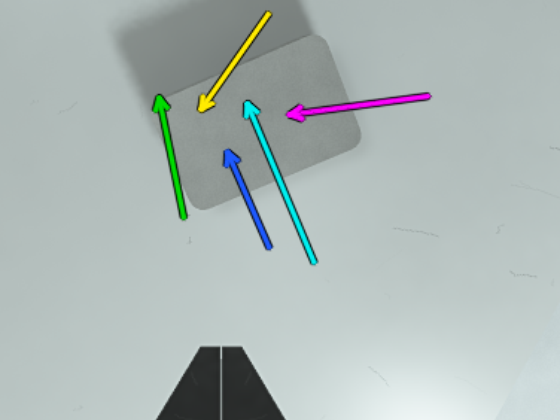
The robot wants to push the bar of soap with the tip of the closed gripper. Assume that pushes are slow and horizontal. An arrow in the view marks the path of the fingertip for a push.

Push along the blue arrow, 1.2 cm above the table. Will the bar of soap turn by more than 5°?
Yes.
